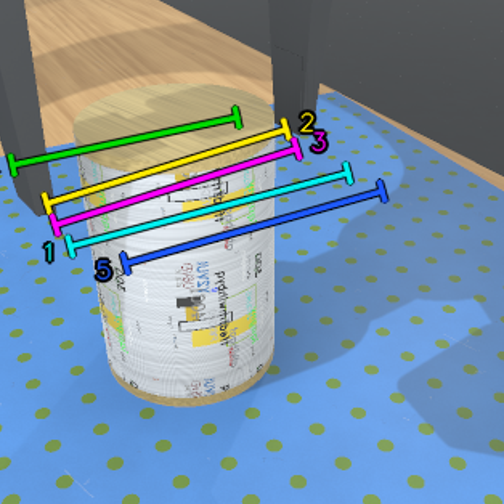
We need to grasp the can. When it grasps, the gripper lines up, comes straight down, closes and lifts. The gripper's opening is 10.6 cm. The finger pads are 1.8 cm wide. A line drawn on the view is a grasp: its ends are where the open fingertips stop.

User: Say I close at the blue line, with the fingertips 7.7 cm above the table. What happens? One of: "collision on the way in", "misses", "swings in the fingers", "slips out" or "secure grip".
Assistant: slips out
